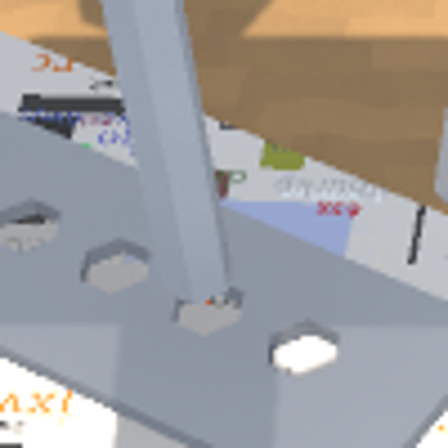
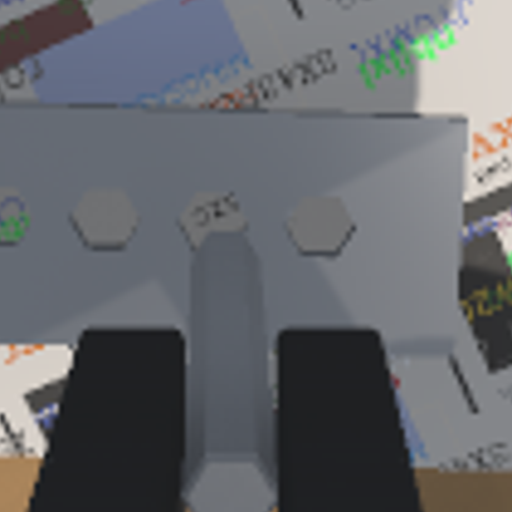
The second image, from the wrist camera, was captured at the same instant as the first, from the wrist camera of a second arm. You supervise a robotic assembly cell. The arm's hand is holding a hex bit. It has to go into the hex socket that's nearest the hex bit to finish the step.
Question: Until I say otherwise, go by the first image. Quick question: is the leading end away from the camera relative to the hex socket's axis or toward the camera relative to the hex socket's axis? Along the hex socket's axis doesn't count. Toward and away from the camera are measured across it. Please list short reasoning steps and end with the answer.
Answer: The first image: leading end at [198, 281], hex socket at [207, 306]
The second image: leading end at [225, 258], hex socket at [212, 223]
Let g be the gap along the axis, d the offset away from the first image's camera, and s the offset to the right in the first image
s ≈ -0.4 mm
In the first image it looks 3.0 mm out along the axis: 0.7 g + 0.71 d = 3.0
In the second image it looks 4.1 mm out along the axis: 0.27 g - 0.63 d - 0.72 s = 4.1
Solving: g = 7.3 mm, d = -2.9 mm
Answer: Toward

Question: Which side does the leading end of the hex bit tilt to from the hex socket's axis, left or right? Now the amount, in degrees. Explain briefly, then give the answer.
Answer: Leading end at [198, 281]
30 mm back along its center line: [158, 83]
If it were straight, that would be at [154, 81]
The difference has a component of 4.1 px right
At about 9.62 px/mm, that's 4.1 / 9.62 = 0.4 mm
Its rear end leans asin(0.4 / 30) = 1° that way, so its leading end points left
Answer: Left, 1°

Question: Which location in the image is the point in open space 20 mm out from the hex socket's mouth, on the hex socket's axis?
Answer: [180, 181]

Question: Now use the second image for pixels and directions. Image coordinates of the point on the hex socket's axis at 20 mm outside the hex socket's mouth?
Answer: [209, 271]

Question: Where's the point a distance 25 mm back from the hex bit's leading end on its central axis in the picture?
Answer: [227, 327]

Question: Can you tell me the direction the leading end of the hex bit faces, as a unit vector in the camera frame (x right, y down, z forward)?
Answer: [-0.02, -0.21, 0.98]

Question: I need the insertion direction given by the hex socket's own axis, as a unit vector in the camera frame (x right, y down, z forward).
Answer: [0.00, -0.20, 0.98]

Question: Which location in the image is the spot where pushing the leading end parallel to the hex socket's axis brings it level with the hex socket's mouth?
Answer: [226, 241]

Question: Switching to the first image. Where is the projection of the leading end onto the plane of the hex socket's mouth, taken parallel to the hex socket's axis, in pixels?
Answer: [208, 325]

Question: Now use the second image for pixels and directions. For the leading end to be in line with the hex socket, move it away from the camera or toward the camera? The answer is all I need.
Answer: Toward

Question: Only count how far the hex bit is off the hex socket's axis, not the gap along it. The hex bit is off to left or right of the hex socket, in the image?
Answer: Right

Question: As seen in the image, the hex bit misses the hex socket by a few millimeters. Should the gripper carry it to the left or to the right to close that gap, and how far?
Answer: To the left, 1.9 mm
